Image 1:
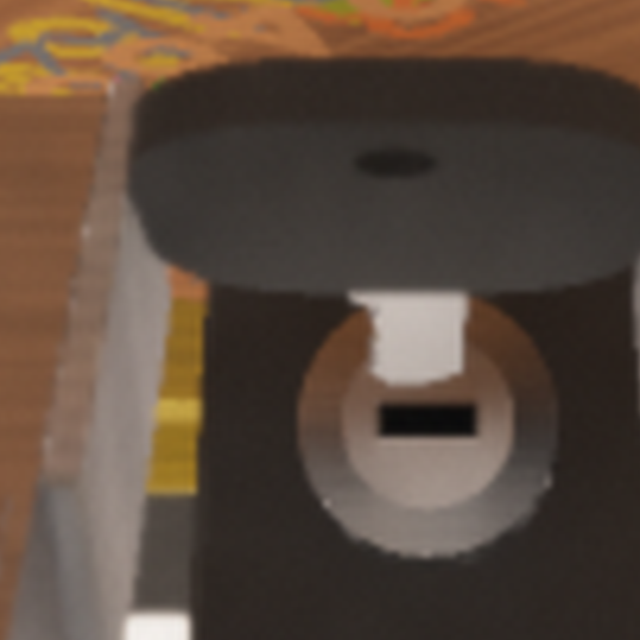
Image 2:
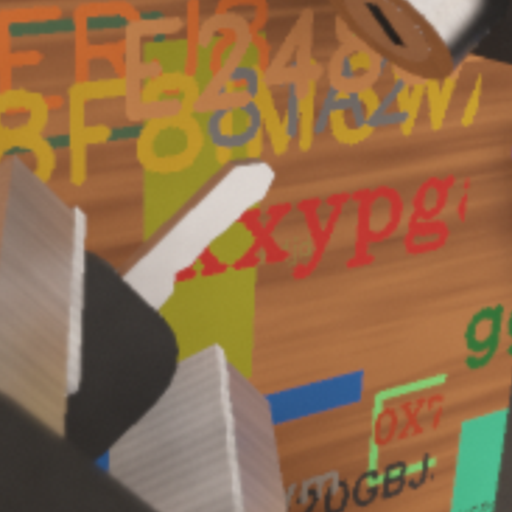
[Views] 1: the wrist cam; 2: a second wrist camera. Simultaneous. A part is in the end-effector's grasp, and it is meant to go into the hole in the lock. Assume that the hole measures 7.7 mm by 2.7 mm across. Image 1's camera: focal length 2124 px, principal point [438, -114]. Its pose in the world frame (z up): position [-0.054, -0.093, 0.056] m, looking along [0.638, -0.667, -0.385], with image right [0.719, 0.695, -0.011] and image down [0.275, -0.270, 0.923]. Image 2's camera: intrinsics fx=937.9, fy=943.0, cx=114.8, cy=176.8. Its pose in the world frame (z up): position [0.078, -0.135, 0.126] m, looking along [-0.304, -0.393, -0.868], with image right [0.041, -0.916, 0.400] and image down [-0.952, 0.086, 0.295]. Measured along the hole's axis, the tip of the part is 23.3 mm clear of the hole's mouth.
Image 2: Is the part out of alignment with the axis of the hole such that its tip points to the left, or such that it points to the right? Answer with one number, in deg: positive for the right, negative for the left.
4
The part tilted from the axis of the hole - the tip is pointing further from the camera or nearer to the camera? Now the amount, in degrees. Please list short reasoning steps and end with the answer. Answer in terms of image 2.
If it were straight, the part would be seen about 80° from end-on
It's seen about 83° from end-on
Its back end leans 83 - 80 = 3° further from the camera, so its tip points nearer to the camera
Final answer: Nearer, 3°
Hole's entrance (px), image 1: [428, 419]
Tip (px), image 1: [407, 365]
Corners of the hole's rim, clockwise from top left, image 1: [378, 401], [478, 402], [477, 438], [377, 437]
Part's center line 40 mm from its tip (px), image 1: [396, 159]
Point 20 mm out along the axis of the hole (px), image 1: [420, 375]
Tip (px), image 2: [265, 165]
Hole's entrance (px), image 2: [385, 24]
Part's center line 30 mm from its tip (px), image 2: [93, 334]
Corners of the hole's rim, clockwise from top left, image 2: [363, 1], [377, 4], [407, 47], [393, 43]
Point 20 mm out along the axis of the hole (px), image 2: [280, 142]
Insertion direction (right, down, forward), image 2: [0.67, -0.74, 0.06]
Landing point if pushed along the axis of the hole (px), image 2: [388, 28]
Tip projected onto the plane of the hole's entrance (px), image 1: [417, 419]
